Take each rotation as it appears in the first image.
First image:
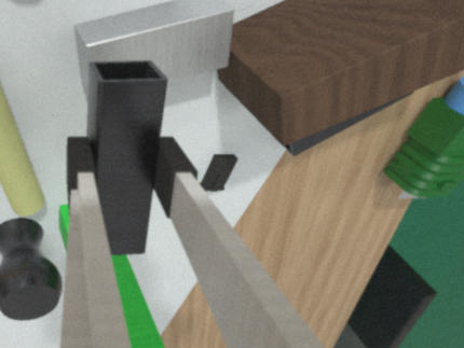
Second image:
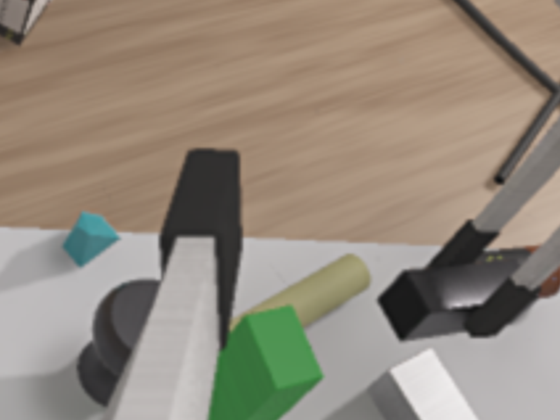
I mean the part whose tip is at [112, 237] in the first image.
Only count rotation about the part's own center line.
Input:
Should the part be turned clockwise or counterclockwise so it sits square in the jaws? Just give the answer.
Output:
Clockwise
